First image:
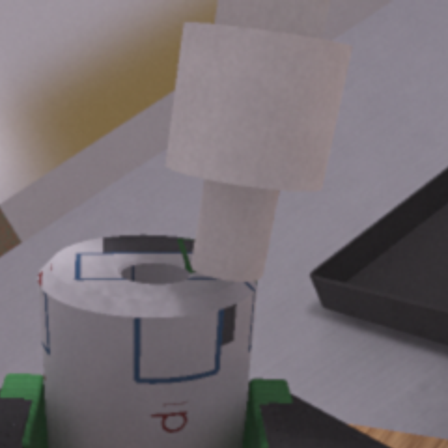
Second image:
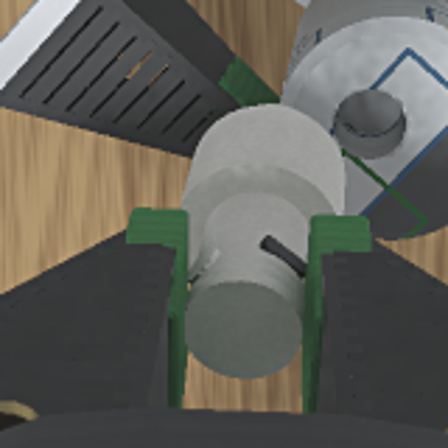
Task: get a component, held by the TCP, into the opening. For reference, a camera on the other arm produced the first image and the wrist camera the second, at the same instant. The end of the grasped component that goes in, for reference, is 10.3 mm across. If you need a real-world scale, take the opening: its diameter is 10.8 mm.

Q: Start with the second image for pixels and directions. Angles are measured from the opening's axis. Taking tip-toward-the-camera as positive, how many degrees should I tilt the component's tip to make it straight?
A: -9 degrees
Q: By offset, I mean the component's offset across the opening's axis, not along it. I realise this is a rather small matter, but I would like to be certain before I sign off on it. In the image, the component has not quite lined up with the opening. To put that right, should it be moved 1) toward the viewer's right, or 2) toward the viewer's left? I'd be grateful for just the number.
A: 1
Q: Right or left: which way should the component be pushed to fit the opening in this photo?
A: It should be pushed to the right.
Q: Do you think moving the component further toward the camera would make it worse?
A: No
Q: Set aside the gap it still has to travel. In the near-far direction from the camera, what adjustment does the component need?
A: Move it nearer the camera.
